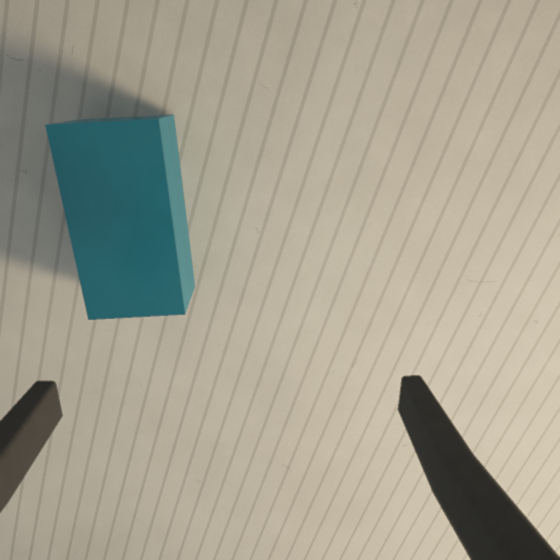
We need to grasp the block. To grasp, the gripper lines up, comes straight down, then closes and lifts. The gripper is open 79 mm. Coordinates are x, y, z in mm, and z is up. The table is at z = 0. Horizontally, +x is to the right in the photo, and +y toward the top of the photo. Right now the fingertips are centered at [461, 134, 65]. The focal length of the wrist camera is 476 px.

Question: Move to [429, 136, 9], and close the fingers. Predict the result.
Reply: It's held firmly, and lifts cleanly.

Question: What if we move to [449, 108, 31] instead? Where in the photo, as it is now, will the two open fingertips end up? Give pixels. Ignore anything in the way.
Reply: [76, 402] and [325, 398]

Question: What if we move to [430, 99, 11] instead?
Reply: [49, 390] and [267, 387]
